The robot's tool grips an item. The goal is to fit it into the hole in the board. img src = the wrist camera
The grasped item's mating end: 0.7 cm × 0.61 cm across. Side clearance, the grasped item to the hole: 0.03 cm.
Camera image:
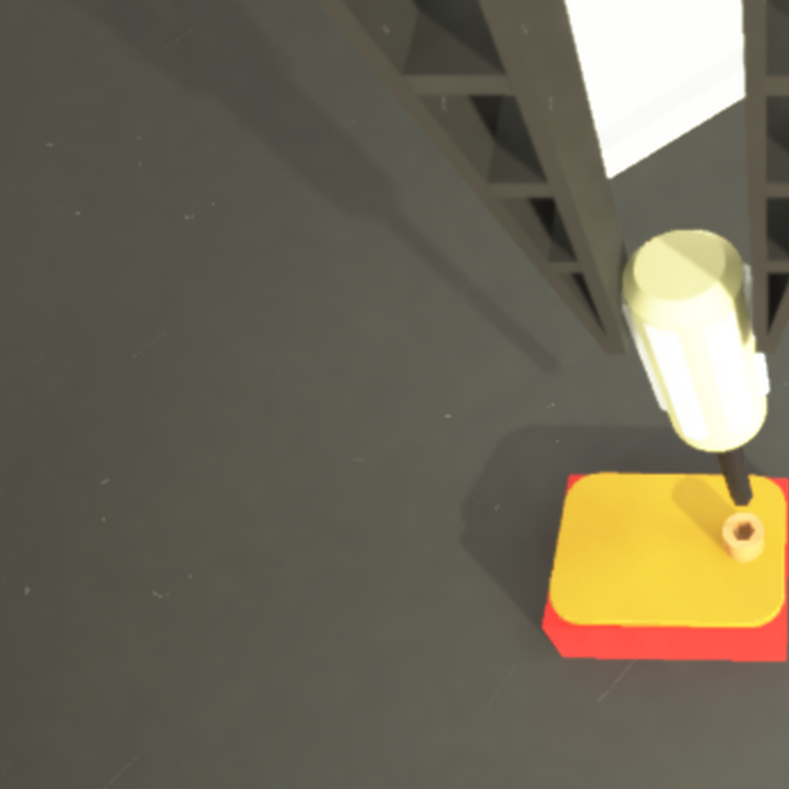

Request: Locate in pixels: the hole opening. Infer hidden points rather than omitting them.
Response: [743, 530]
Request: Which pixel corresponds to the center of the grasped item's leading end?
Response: [742, 497]
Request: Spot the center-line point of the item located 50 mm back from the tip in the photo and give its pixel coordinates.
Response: [718, 408]
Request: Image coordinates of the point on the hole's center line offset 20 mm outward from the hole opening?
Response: [741, 499]
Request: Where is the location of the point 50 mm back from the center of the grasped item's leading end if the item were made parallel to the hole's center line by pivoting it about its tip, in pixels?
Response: [736, 394]
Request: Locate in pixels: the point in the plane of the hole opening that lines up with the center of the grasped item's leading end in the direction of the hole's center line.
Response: [743, 525]
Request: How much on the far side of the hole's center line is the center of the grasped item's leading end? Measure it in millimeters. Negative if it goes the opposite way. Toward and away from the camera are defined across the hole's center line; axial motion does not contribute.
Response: 1.9
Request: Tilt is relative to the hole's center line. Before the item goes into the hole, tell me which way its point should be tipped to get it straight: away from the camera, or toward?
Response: Toward
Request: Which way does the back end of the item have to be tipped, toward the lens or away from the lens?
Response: Away from the lens
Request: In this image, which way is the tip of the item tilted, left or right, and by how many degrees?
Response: Right, 5 degrees
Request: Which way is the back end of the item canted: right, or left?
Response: It's canted left.
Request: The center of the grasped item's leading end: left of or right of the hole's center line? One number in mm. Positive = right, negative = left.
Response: 0.2
